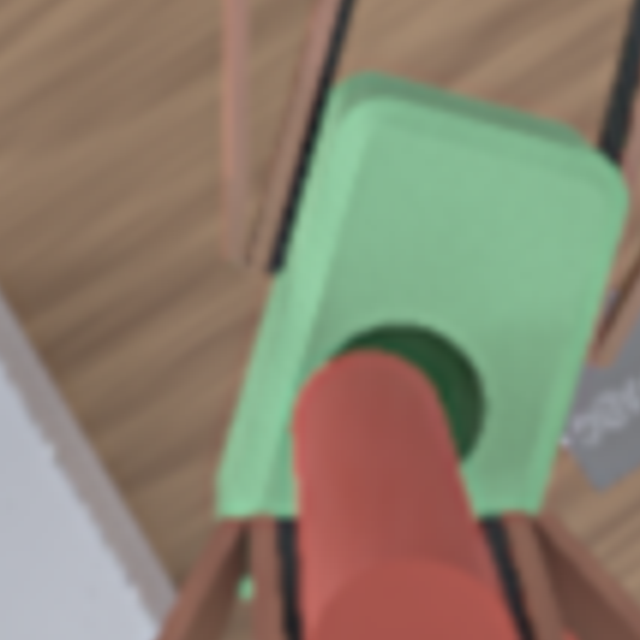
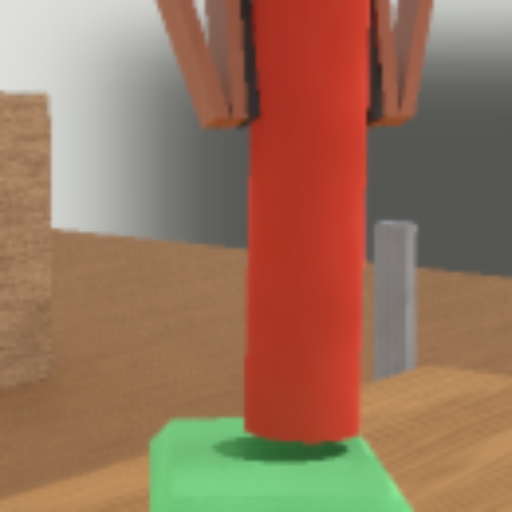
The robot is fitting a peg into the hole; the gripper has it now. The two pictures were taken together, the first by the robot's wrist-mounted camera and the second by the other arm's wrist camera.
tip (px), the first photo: [367, 426]
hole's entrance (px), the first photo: [399, 407]
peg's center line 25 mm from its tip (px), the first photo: [384, 513]
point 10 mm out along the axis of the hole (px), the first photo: [409, 440]
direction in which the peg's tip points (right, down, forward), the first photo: [0.04, -0.03, 1.00]
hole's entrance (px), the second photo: [280, 448]
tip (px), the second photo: [301, 429]
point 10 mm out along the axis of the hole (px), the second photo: [280, 349]
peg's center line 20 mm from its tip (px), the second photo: [305, 234]
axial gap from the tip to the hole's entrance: 1.5 mm
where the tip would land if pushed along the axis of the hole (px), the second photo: [301, 444]
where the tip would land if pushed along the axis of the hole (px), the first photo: [365, 421]

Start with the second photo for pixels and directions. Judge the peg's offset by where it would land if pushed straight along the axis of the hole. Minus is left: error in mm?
2.1 mm

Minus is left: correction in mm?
-2.1 mm

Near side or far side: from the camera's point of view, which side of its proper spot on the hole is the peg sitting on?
Far side

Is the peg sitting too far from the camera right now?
Yes

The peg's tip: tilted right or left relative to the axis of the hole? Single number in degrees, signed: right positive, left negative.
-1

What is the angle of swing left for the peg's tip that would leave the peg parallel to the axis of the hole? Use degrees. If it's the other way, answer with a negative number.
-1

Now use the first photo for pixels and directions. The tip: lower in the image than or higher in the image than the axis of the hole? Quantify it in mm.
1.1 mm lower

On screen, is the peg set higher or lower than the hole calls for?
lower
